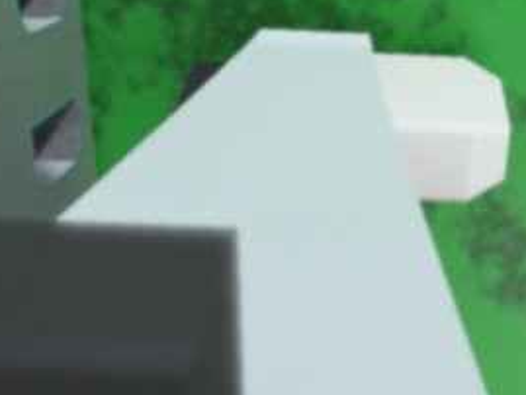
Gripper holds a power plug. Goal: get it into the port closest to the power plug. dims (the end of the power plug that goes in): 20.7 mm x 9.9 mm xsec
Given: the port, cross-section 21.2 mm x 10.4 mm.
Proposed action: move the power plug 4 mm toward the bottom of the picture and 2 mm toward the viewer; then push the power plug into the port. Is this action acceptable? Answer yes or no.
No. Swing the power plug's rear end 3° toward the top of the picture, pivoting on its tip. Turn it 13° clockwise, as seen from its rear end. Then make that move, and push it straight in.
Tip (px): (184, 114)
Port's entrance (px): (58, 143)
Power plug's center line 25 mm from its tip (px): (339, 121)
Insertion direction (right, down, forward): [-1.00, 0.01, -0.01]
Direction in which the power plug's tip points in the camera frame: [-1.00, -0.04, -0.03]
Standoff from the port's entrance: 20 mm
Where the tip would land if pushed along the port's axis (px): (61, 116)
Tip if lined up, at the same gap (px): (182, 141)
